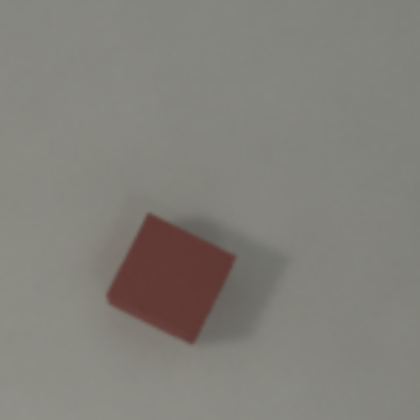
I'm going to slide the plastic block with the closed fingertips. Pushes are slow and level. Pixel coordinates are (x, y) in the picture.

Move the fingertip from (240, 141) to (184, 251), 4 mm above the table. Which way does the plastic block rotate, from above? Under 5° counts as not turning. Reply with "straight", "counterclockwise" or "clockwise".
straight
